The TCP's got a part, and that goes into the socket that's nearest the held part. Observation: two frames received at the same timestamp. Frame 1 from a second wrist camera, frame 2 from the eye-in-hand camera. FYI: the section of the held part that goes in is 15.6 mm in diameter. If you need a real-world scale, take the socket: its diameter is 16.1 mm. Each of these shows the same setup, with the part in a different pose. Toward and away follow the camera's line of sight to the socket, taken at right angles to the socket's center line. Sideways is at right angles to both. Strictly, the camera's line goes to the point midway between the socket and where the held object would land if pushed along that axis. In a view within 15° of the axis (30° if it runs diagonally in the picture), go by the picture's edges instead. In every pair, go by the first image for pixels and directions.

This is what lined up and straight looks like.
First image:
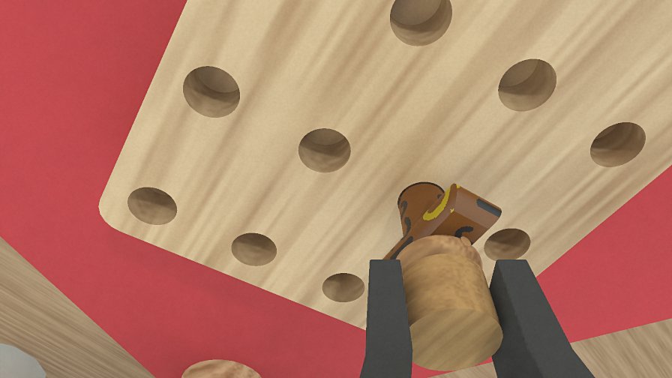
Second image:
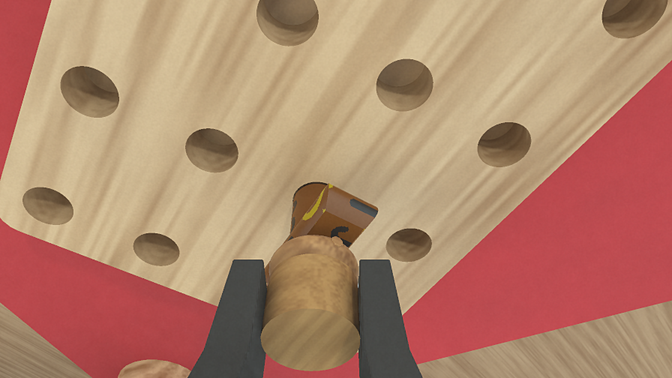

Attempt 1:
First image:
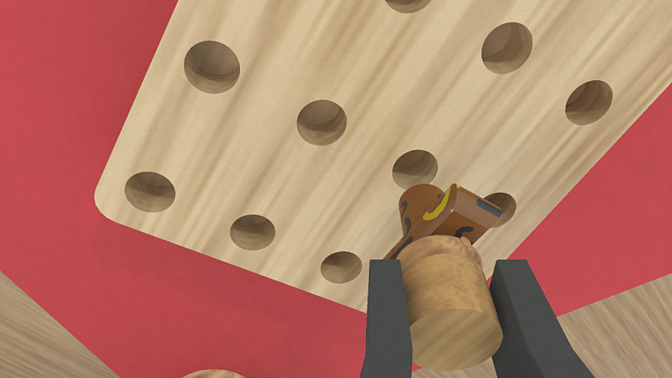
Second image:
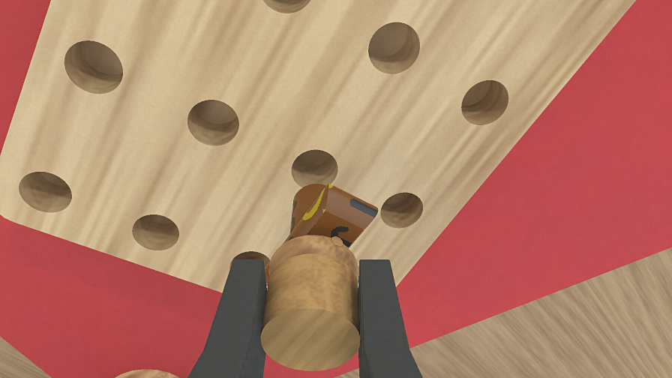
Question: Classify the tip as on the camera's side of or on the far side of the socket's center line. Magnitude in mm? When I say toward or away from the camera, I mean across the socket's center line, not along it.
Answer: far side, 4 mm
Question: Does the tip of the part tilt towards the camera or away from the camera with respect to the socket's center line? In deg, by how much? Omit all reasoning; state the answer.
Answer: towards, 1 degree
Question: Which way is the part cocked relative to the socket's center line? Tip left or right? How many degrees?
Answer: right, 8 degrees
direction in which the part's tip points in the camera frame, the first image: [0.00, -0.60, 0.80]

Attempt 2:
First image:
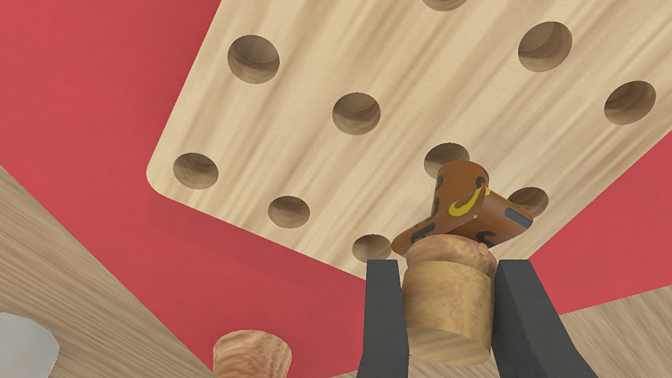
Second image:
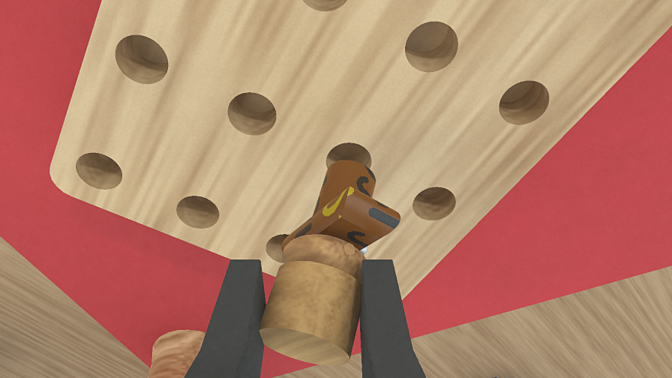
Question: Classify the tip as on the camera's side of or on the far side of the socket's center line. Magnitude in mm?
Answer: camera's side, 8 mm
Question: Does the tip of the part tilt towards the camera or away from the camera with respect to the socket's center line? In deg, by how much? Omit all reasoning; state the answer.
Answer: towards, 12 degrees
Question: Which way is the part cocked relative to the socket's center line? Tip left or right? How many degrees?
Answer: right, 20 degrees
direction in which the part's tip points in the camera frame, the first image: [0.24, -0.80, 0.55]

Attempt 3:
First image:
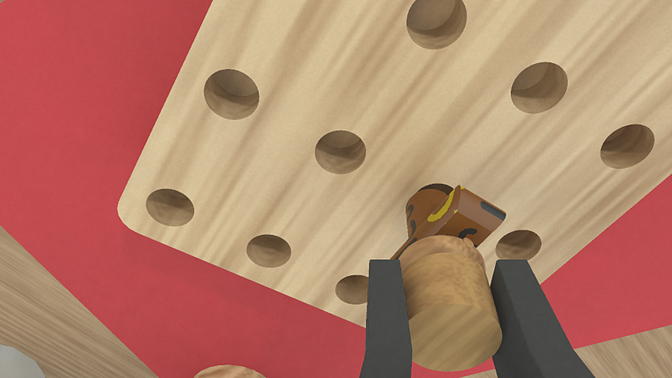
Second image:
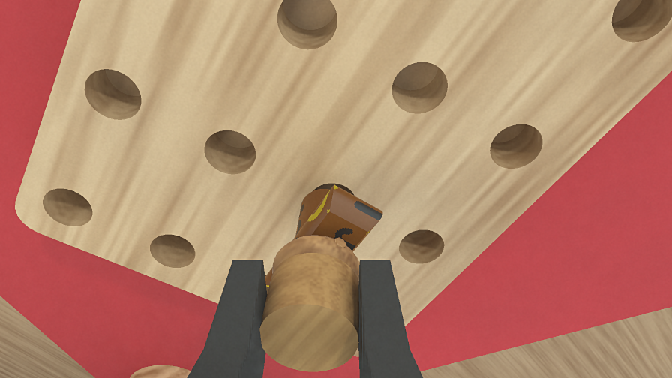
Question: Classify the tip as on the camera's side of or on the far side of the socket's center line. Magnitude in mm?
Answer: camera's side, 1 mm
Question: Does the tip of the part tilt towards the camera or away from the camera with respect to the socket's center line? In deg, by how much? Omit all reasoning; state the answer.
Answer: away, 3 degrees
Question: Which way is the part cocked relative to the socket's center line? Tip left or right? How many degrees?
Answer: right, 2 degrees
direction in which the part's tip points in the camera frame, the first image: [0.05, -0.55, 0.83]

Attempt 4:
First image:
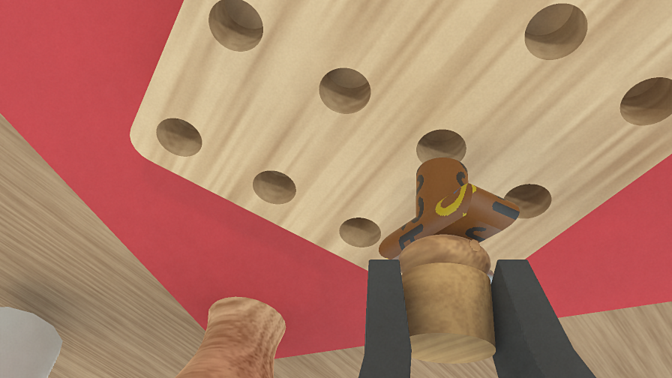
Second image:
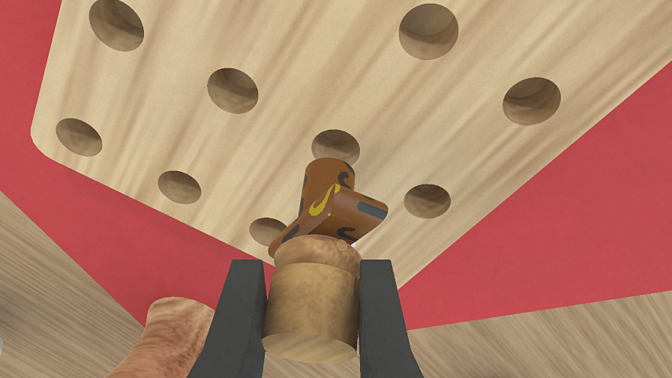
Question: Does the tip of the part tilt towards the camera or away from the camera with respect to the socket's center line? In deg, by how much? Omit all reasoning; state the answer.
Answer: towards, 15 degrees
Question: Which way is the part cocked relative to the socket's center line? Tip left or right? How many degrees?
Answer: right, 2 degrees
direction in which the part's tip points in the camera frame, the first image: [0.10, -0.83, 0.55]

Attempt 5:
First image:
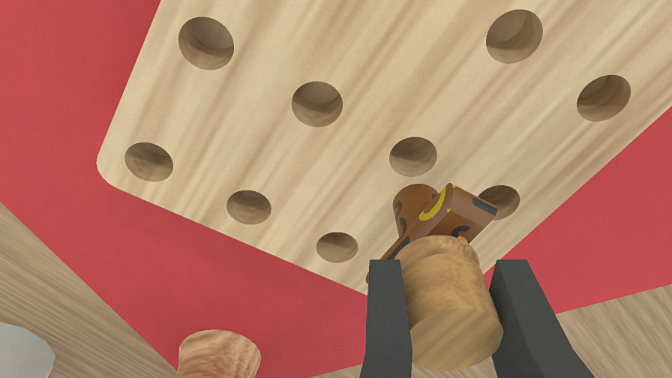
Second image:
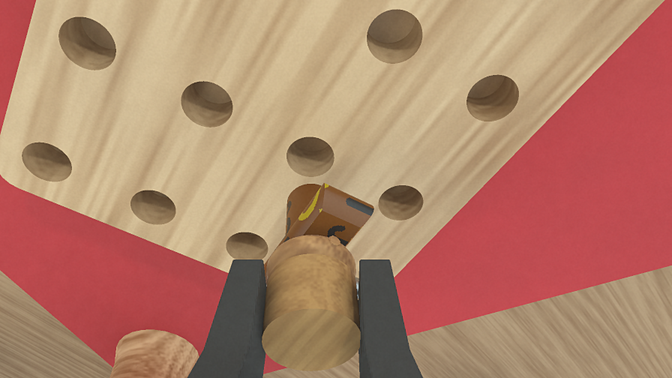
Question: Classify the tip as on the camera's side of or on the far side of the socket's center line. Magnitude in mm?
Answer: far side, 9 mm
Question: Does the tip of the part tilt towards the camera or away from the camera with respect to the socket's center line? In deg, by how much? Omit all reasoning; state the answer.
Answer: towards, 1 degree
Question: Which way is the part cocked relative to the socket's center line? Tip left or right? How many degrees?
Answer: left, 2 degrees
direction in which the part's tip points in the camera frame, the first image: [-0.04, -0.60, 0.80]
